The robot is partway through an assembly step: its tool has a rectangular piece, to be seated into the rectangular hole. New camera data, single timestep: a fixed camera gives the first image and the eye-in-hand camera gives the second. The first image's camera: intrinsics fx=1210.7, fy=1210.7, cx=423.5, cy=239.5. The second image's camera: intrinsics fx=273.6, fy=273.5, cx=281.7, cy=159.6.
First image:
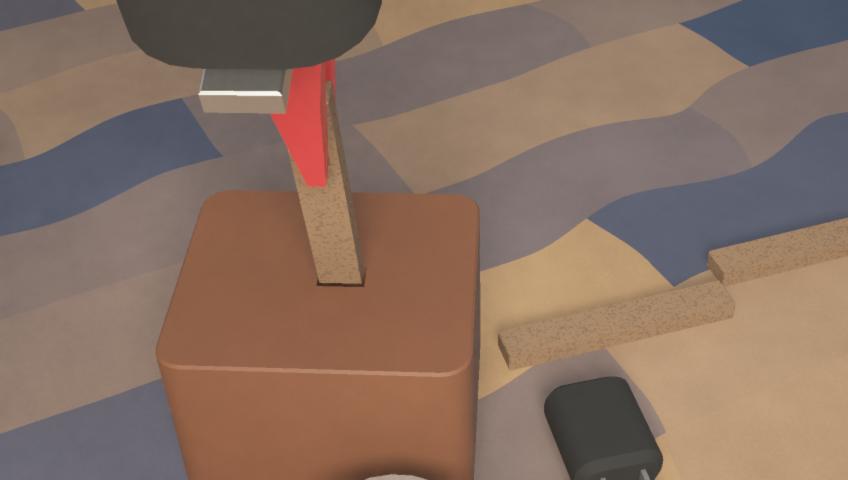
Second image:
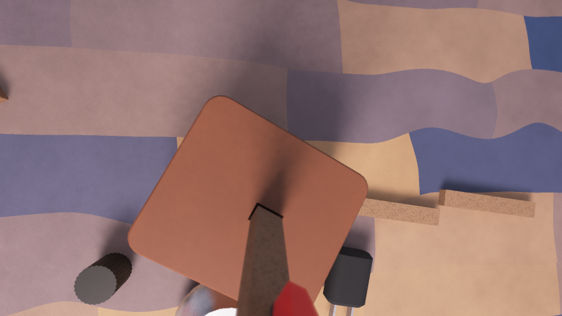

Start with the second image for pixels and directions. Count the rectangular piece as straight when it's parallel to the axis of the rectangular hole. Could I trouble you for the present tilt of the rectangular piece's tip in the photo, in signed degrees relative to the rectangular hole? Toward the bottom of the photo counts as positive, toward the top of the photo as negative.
-14°

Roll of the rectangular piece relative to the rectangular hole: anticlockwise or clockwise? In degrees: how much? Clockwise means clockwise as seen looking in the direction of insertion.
0 degrees

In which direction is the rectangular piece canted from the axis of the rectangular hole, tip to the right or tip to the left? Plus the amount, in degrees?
right, 8 degrees

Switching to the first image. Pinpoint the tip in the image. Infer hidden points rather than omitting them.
(341, 273)

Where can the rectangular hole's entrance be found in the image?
(341, 276)

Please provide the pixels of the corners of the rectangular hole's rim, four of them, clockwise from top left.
(320, 265), (367, 266), (364, 287), (316, 286)

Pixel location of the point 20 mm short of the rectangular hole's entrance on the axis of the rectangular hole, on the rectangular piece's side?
(336, 225)

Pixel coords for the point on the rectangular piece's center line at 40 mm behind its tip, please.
(325, 195)

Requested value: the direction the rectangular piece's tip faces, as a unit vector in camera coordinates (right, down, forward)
[0.05, 0.55, 0.84]

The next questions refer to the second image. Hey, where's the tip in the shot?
(266, 218)

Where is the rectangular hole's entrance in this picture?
(265, 217)

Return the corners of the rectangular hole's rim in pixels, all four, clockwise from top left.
(257, 202), (283, 216), (274, 233), (247, 219)

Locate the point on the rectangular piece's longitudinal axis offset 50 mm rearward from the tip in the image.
(265, 290)

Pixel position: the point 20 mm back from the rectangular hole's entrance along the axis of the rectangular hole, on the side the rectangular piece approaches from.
(272, 226)

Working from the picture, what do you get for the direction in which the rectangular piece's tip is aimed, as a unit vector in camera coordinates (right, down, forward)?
[-0.05, -0.19, 0.98]

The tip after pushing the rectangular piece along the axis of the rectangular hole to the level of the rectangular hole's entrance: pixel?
(266, 217)

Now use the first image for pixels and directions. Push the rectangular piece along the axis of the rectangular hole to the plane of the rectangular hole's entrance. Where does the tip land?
(342, 276)
